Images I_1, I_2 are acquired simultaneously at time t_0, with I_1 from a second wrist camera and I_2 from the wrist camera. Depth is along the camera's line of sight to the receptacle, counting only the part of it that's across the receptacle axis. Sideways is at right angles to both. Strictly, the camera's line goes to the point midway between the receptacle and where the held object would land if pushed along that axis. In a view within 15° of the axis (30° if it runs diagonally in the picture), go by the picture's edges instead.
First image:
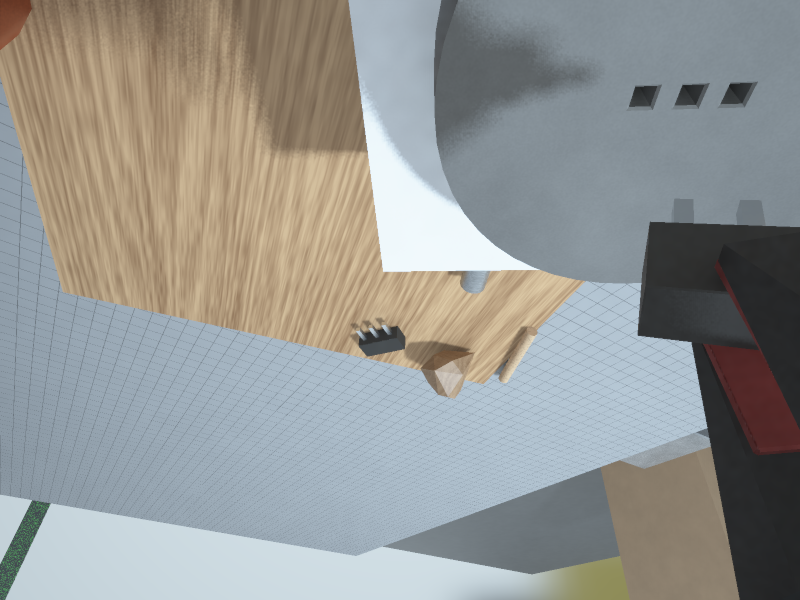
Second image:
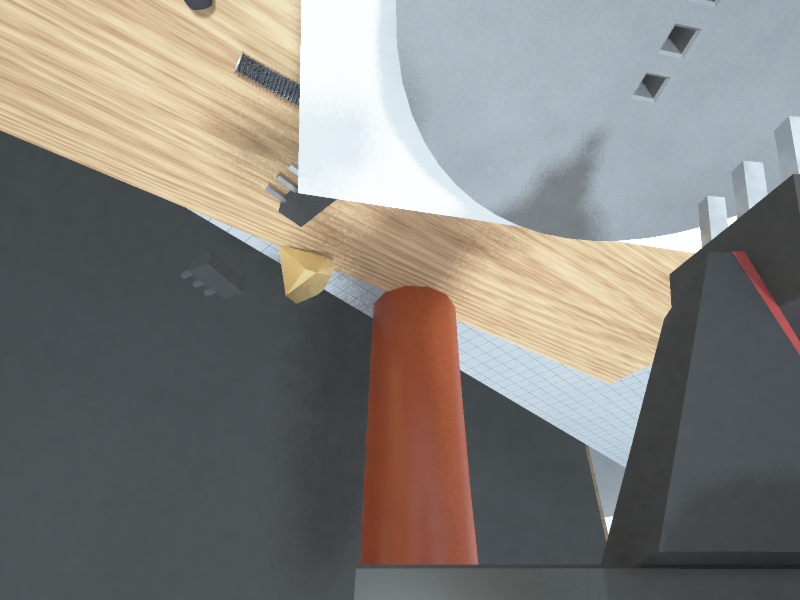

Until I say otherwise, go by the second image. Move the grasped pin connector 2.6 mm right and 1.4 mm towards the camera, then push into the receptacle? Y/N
No. Swing the grasped pin connector's rear end 18° right and 7° towards the camera, pivoting on its leading end. Turn it 11° clockwise, as seen from its rear end. Then make that move, and push it straight in.
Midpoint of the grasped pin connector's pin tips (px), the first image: (748, 207)
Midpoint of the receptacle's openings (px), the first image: (690, 96)
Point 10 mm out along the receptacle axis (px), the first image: (703, 116)
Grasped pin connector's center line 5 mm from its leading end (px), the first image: (750, 221)
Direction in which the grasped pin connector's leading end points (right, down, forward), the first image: [0.35, -0.70, 0.62]
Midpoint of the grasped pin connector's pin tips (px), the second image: (746, 167)
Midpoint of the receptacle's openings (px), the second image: (679, 41)
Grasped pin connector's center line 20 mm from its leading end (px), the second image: (759, 262)
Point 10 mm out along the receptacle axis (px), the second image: (693, 61)
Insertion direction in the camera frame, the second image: [0.01, -0.79, 0.61]
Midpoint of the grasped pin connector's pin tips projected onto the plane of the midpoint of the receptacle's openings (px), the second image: (671, 53)
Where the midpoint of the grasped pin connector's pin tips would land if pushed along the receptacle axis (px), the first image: (678, 96)
